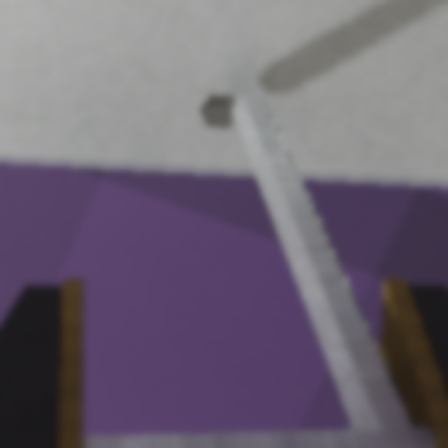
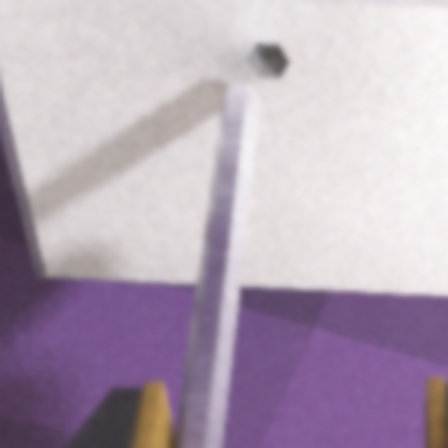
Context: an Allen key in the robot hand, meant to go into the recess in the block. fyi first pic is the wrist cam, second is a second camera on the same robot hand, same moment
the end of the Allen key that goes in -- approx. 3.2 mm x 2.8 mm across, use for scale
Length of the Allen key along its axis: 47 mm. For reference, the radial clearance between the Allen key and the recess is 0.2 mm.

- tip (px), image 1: (250, 109)
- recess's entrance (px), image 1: (220, 111)
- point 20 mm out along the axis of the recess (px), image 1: (251, 249)
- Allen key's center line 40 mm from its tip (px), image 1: (373, 401)
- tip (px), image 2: (241, 96)
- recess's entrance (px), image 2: (268, 61)
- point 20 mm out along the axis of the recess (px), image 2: (253, 209)
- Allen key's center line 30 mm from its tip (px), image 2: (206, 376)
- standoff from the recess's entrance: 3 mm
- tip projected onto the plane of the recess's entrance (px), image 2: (243, 78)
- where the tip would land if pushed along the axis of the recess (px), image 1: (246, 94)
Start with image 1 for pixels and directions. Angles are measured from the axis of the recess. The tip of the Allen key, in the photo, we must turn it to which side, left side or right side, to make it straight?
right
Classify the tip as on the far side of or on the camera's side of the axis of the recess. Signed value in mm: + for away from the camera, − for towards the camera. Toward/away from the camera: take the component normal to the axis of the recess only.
-1
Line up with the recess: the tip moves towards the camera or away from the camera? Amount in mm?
away, 1 mm
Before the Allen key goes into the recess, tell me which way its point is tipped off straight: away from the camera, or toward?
Away
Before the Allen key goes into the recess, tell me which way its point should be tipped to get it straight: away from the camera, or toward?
Toward
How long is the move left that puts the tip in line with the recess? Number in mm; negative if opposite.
3
